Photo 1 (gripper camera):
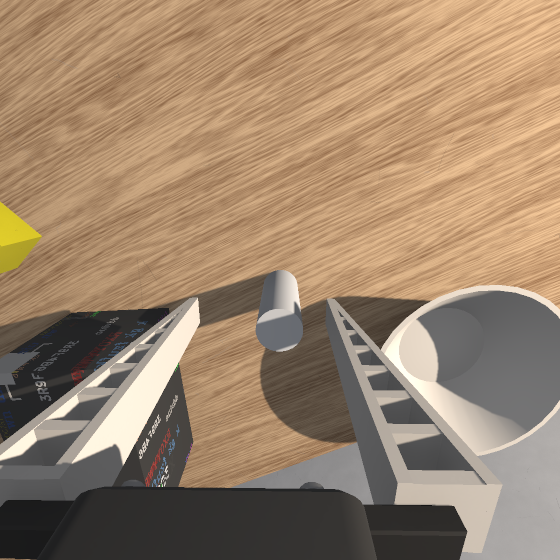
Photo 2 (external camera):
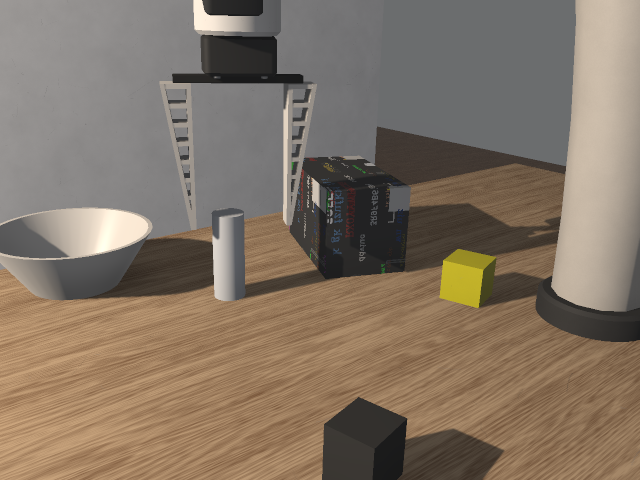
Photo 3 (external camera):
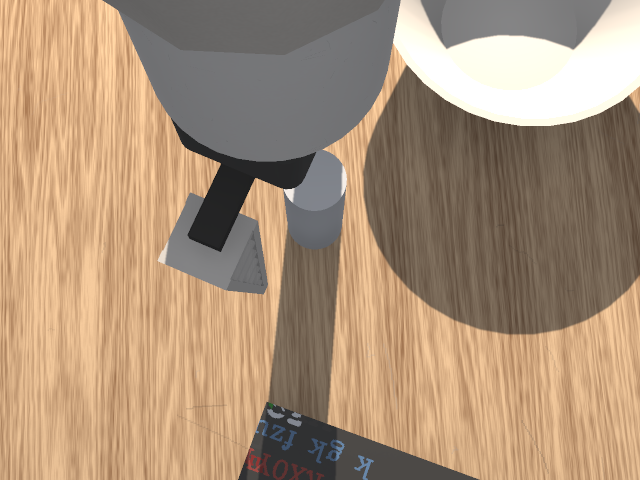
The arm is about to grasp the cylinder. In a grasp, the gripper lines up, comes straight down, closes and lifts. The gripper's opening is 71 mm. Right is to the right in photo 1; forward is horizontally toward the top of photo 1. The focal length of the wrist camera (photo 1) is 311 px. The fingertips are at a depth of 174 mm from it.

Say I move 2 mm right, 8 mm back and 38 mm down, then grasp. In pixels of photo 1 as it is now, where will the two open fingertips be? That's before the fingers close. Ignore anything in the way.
(216, 298) and (320, 299)

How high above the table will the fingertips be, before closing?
27 mm

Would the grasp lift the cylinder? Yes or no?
Yes

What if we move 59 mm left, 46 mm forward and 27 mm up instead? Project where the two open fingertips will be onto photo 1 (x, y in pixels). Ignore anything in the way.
(39, 236) and (203, 237)

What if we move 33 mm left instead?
(140, 310) and (266, 310)
